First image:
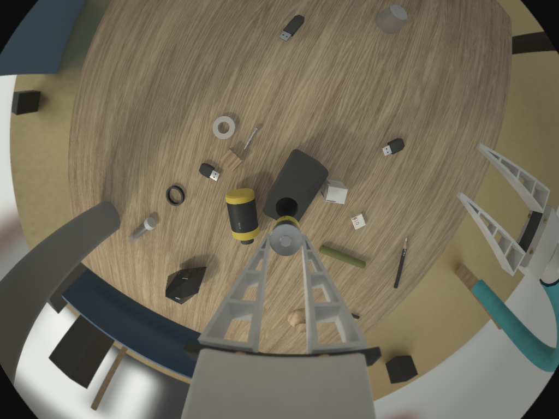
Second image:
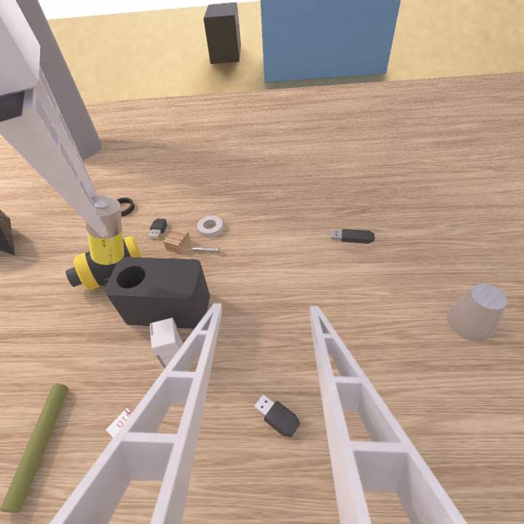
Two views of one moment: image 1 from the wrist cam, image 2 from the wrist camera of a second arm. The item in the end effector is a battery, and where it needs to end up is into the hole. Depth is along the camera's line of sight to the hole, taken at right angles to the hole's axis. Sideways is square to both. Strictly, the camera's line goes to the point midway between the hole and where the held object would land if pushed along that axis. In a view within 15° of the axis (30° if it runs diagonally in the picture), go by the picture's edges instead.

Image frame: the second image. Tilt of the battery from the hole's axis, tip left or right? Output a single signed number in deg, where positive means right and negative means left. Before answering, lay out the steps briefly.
Tip at [107, 254]
50 mm back along its center line: [101, 205]
If it were straight, that would be at [81, 209]
The difference has a component of 20.0 px right
At about 1.42 px/mm, that's 20.0 / 1.42 = 14.1 mm
Its tail end leans asin(14.1 / 50) = 16° that way, so its tip points left
Answer: -16

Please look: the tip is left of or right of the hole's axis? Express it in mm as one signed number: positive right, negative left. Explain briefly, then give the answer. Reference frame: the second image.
Tip at [107, 254], hole at [131, 276]
Gap along the axis ≈ 35.2 mm
Pushed straight in, it lands at [122, 280]
Its miss has a component of 9.0 px left
Scale that way ≈ 1.14 px/mm
Offset = 9.0 / 1.14 = 7.9 mm
Answer: -7.9
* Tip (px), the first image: [286, 228]
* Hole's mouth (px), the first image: [286, 208]
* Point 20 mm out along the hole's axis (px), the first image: [286, 215]
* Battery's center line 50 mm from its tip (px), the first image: [285, 240]
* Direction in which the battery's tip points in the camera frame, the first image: [0.05, -0.10, 0.99]
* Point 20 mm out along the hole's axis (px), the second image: [123, 262]
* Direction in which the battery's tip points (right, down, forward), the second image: [-0.19, 0.73, 0.66]
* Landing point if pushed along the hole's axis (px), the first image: [287, 214]
